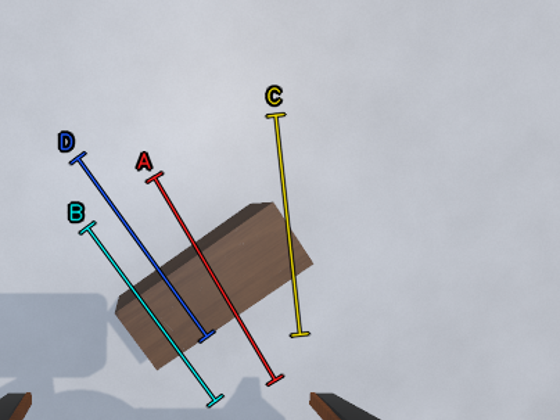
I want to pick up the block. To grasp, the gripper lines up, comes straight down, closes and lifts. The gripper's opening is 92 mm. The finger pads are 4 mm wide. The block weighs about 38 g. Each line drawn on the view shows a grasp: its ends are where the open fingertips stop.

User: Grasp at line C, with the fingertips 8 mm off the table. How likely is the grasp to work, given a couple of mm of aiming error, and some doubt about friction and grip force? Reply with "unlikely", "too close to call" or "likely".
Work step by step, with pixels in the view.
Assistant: Open fingertips: [275, 115] and [300, 334]
Way in: clear.
The fingers overlap it by 26 mm from their tips.
They only catch its edge, so the first finger pushes it aside.
Answer: unlikely
